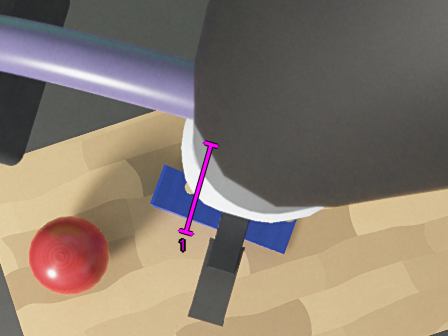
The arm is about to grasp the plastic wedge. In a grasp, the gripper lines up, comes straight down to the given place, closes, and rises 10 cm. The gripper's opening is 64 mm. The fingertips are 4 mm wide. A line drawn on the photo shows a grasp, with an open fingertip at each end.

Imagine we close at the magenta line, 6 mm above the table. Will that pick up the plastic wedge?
Yes.
